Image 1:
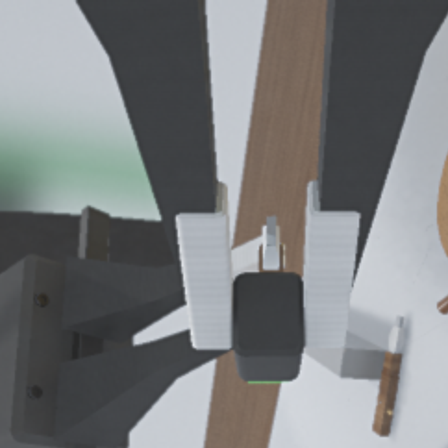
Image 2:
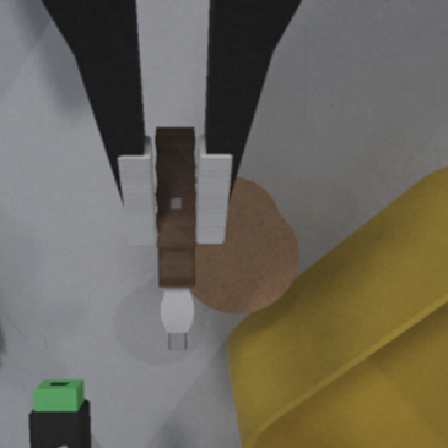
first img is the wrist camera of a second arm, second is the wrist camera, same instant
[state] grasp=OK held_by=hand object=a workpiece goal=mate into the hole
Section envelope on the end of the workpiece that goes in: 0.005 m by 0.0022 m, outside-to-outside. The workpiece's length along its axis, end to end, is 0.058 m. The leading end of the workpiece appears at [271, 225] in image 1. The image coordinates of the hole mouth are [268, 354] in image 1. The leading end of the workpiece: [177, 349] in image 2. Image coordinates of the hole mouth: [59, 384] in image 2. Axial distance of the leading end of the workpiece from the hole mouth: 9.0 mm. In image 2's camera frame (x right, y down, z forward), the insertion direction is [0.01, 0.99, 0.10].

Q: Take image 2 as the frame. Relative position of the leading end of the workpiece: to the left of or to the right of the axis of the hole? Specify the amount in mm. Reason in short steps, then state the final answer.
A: Tip at [177, 349], hole at [59, 384]
Gap along the axis ≈ 9.0 mm
Pushed straight in, it lands at [178, 382]
Its miss has a component of 118.8 px to the right
Scale that way ≈ 3.73 px/mm
Offset = 118.8 / 3.73 = 31.8 mm
Answer: Right, 31.8 mm
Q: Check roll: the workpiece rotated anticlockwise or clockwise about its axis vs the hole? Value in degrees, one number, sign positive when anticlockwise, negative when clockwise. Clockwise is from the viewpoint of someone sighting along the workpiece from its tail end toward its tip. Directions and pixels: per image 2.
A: 1
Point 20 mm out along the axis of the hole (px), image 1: [268, 380]
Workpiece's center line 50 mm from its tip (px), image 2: [175, 160]
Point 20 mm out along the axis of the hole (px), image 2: [56, 311]
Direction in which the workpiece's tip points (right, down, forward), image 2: [0.01, 0.99, 0.10]
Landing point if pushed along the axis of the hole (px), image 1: [271, 204]
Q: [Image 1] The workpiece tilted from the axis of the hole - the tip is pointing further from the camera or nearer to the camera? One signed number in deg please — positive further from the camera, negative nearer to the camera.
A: 0
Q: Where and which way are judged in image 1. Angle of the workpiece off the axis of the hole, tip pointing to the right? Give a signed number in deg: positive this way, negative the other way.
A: 0
